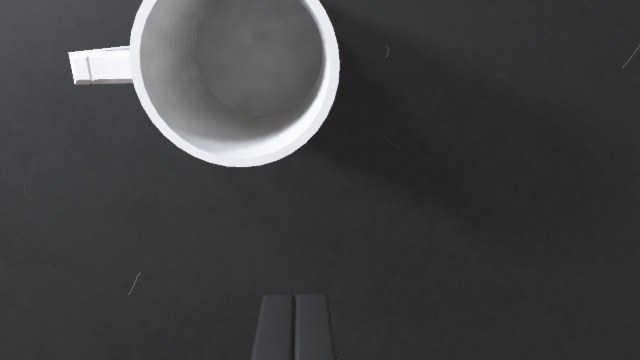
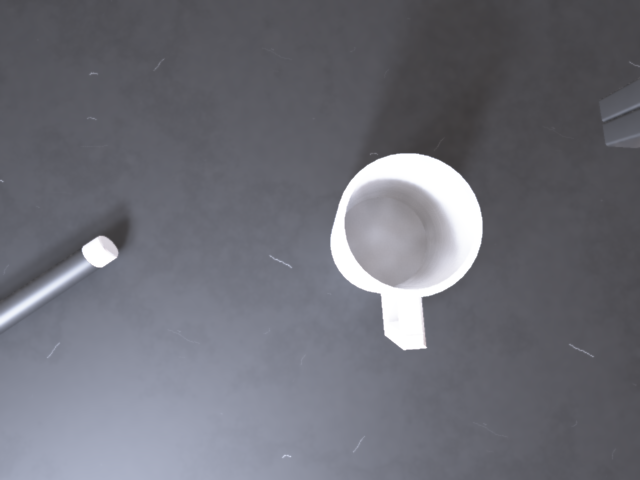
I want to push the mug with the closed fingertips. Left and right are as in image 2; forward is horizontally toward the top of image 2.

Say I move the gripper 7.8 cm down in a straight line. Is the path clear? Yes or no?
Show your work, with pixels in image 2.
Path of the gripper's tip: [618, 123] to [504, 183]
Height above the table: 15.2 cm to 7.4 cm
Nothing is in the way.
Answer: Yes
